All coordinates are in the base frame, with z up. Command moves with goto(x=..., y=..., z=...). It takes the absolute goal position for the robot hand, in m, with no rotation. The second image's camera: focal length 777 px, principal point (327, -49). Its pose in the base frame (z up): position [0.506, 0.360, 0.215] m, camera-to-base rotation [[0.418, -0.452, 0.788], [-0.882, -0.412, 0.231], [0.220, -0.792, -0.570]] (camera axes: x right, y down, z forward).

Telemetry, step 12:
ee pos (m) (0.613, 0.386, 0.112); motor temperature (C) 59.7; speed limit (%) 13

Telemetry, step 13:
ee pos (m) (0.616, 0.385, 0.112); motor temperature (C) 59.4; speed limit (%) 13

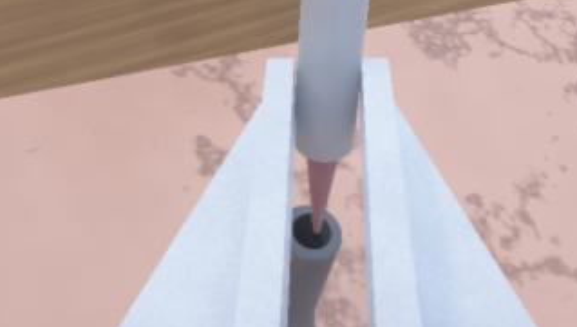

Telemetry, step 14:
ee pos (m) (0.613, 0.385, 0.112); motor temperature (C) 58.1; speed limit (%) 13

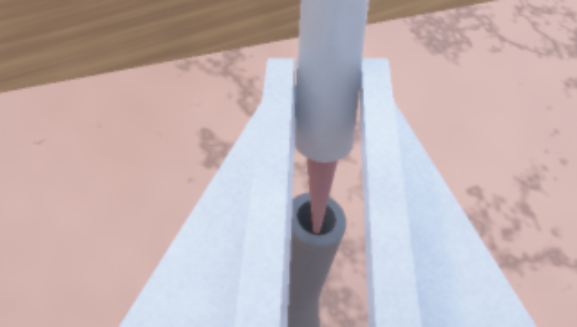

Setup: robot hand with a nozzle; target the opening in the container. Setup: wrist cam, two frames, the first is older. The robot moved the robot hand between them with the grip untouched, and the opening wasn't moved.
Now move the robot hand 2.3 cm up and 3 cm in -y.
goto(x=0.613, y=0.355, z=0.135)

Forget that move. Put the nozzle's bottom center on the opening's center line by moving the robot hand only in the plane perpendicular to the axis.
goto(x=0.616, y=0.386, z=0.112)
